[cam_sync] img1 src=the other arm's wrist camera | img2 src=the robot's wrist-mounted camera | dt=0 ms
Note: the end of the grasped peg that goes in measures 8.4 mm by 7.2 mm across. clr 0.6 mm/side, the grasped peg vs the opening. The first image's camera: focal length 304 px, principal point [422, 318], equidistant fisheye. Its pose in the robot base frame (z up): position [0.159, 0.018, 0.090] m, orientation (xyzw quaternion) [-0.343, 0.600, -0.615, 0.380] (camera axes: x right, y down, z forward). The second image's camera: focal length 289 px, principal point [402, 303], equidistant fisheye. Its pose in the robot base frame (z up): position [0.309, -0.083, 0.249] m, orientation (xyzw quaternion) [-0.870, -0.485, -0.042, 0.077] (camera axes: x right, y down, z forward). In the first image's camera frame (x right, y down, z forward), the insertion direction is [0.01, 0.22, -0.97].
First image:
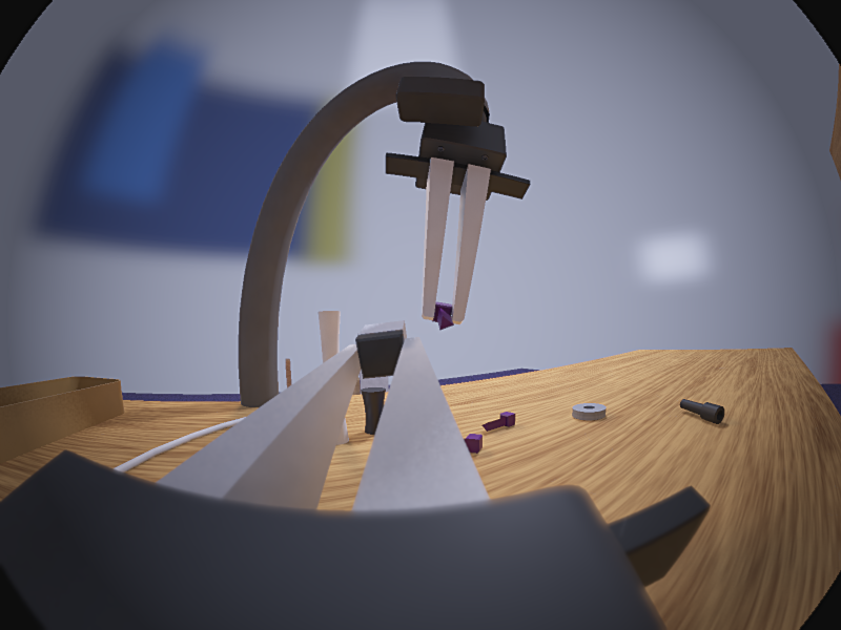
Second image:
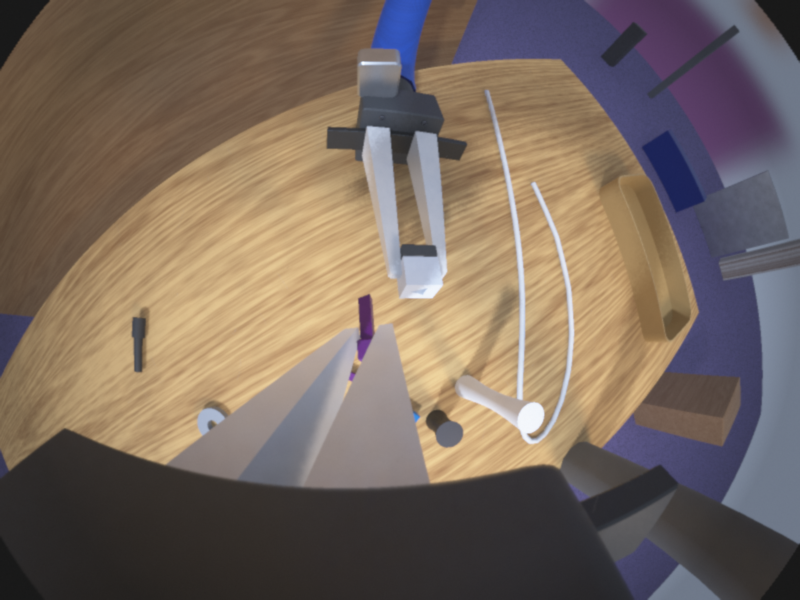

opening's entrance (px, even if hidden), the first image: [387, 340]
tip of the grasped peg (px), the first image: [445, 323]
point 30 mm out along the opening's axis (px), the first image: [392, 326]
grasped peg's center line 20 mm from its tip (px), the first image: [442, 315]
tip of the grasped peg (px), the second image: [366, 297]
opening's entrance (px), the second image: [420, 291]
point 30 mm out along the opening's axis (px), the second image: [426, 342]
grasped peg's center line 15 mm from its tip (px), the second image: [368, 323]
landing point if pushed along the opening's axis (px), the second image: [366, 289]
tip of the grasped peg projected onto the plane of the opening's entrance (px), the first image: [446, 325]

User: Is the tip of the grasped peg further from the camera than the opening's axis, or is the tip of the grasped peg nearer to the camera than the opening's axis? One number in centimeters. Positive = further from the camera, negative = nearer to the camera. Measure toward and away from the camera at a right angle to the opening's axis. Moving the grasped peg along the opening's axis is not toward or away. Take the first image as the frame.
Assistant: -0.91

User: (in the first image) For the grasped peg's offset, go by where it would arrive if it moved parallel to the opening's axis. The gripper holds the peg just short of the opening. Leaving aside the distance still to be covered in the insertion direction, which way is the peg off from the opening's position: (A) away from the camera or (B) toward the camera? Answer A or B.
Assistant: B

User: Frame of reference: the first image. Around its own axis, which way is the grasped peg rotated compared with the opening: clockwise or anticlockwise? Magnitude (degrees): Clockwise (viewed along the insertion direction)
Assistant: 16° anticlockwise

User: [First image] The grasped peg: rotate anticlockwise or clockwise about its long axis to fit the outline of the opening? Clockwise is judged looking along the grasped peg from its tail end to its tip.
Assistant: clockwise

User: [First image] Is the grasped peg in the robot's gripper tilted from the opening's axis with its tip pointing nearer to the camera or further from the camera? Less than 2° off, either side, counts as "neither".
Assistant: neither

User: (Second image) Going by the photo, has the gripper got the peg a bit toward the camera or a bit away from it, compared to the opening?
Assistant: A bit toward the camera, 11.2 mm.

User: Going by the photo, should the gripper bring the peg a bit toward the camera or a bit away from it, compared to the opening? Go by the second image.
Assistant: A bit away from the camera, 11.2 mm.
